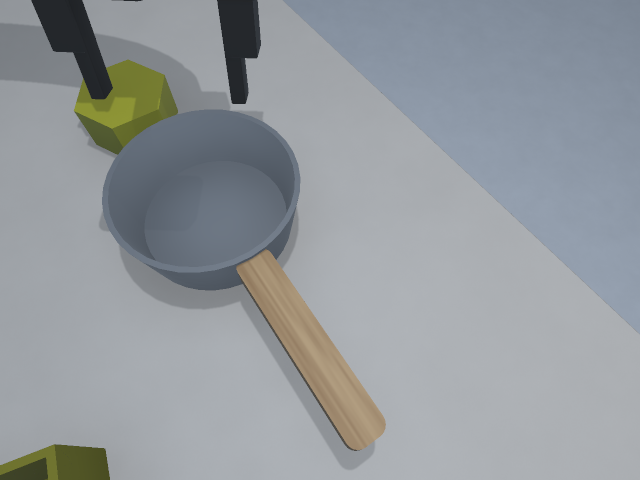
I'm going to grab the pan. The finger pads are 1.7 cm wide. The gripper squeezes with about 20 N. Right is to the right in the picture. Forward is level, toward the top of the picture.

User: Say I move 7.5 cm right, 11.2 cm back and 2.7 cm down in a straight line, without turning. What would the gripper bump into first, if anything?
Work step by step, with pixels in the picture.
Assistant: Path of the gripper's tip: (171, 95) to (274, 258)
Height above the table: 4.6 cm to 2.0 cm
After 0.9 cm, a finger hits the pan at (238, 113).
Answer: The pan
